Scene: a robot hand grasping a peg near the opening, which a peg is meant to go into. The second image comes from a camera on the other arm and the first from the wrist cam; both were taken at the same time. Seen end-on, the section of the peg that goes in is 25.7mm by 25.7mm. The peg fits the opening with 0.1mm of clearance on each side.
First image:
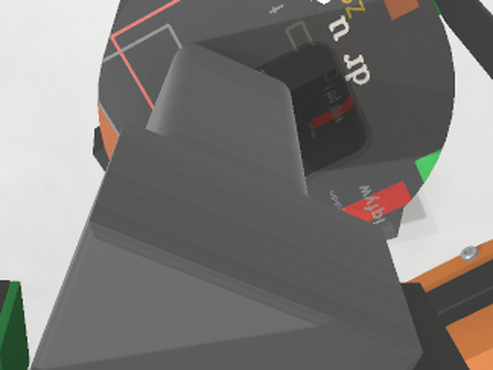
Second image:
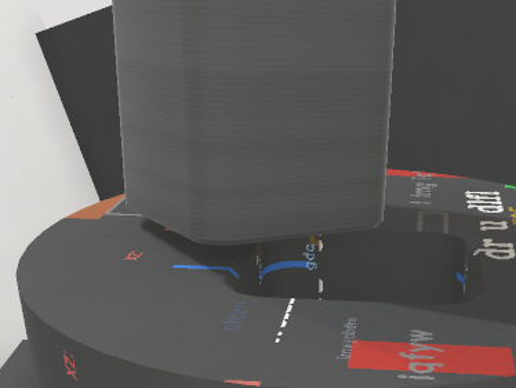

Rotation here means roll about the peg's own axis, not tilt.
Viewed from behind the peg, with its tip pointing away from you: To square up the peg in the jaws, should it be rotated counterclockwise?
yes

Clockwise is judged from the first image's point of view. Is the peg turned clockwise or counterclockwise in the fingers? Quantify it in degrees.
22 deg clockwise

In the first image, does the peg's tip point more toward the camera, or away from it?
away
